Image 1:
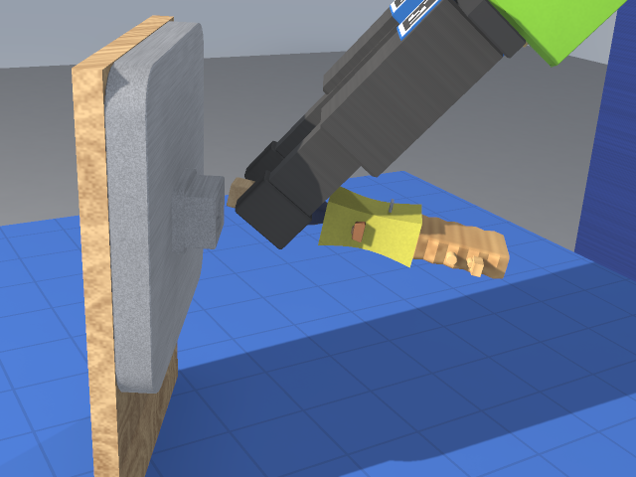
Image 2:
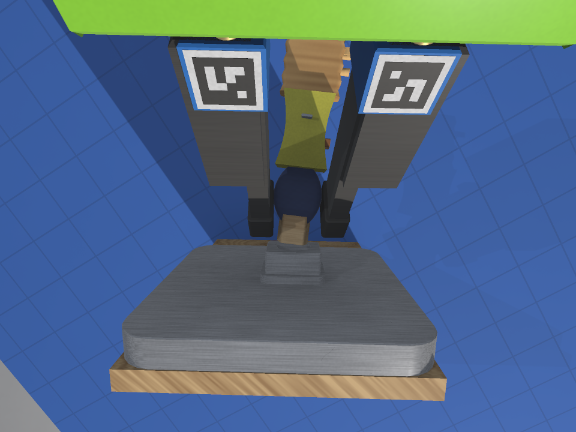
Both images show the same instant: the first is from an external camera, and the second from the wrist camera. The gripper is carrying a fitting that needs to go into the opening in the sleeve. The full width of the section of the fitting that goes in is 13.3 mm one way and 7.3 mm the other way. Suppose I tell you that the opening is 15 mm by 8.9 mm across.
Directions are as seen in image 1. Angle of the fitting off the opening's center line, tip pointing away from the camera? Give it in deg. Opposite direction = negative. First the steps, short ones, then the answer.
If it were straight, the fitting would be seen about 84° from end-on
It's seen about 82° from end-on
Its back end leans 84 - 82 = 2° toward the camera, so its tip points away from the camera
=> 2

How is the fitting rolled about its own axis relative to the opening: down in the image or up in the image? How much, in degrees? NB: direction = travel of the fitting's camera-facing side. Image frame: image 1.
2° up

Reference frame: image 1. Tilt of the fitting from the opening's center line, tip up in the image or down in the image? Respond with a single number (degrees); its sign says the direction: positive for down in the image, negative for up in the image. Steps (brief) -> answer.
Tip at x=232, y=190
50 mm back along its center line: x=380, y=226
If it were straight, that would be at x=384, y=199
The difference has a component of 27.8 px down in the image
At about 3.07 px/mm, that's 27.8 / 3.07 = 9.1 mm
Its back end leans asin(9.1 / 50) = 10° that way, so its tip points up in the image
=> -10

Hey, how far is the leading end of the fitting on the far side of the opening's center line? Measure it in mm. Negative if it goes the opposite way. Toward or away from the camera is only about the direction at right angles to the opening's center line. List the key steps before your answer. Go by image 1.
Image 1: tip at x=232, y=190, opening at x=220, y=211
Image 2: tip at x=291, y=243, opening at x=293, y=246
Let g be the gap along the axis, d the offset away from image 1's camera, and s the offset downward in image 1
s ≈ -7.2 mm
In image 1 it looks 3.5 mm out along the axis: 0.99 g + 0.11 d = 3.5
In image 2 it looks -0.6 mm across the axis (right is positive): -0.94 d + 0.34 s = -0.6
Solving: g = 3.8 mm, d = -2.0 mm
=> -2.0
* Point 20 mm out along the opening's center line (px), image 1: x=280, y=215
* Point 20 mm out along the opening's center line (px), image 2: x=294, y=202
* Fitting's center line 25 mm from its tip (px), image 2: x=298, y=184
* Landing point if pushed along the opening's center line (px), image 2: x=291, y=251
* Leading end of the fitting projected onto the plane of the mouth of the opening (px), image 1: x=220, y=189
